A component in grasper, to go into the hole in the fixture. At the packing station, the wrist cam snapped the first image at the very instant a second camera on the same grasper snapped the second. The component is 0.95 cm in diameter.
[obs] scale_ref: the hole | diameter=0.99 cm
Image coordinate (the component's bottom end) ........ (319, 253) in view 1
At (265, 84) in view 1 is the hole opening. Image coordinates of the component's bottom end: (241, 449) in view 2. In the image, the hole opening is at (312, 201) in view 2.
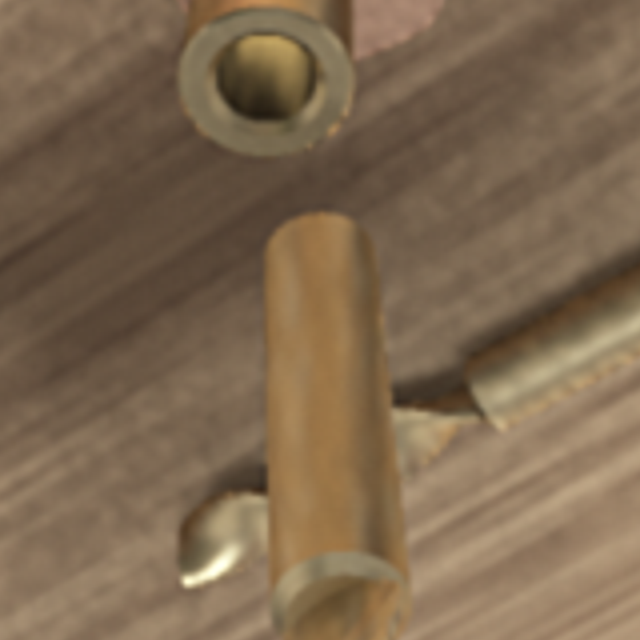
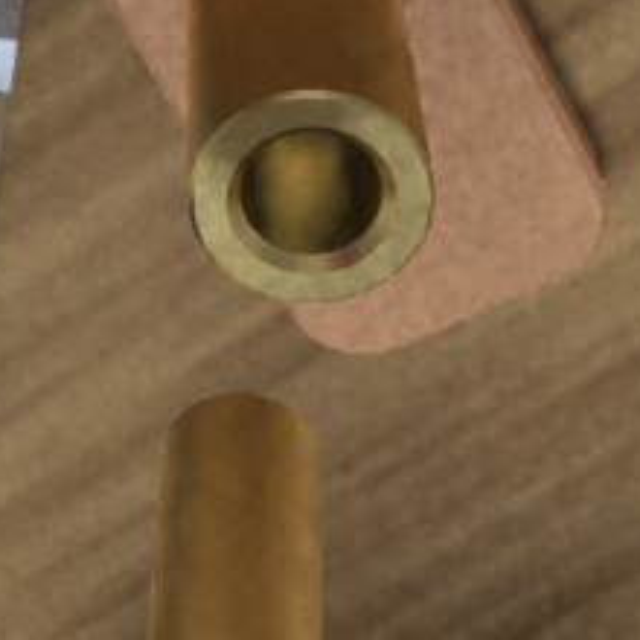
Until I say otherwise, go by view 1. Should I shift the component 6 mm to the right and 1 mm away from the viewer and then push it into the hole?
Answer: No. That move goes the wrong way. Tilt the component's rear end 3° to the left, pivoting on its leading end. Move the component 6 mm to the left and 1 mm away from the viewer. Then push it straight in.
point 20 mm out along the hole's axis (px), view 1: (256, 215)
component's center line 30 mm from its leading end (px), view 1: (336, 536)
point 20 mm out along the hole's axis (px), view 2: (329, 385)
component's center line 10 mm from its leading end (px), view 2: (237, 564)
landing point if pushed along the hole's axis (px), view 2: (230, 206)
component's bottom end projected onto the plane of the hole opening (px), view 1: (323, 80)
